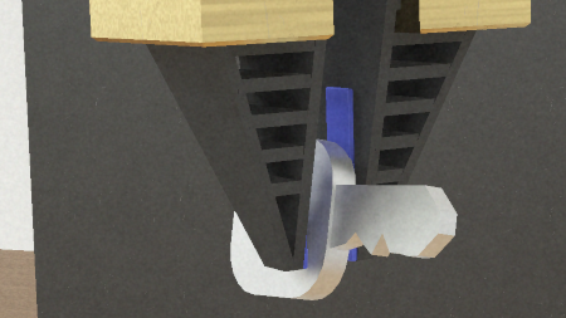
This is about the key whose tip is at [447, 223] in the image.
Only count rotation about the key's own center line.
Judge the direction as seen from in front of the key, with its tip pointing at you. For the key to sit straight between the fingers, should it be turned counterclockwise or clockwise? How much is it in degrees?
13.0 deg counterclockwise
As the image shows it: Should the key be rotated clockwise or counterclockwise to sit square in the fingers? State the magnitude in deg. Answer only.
13.0 deg counterclockwise
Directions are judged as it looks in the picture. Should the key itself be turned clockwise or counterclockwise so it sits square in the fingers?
Counterclockwise
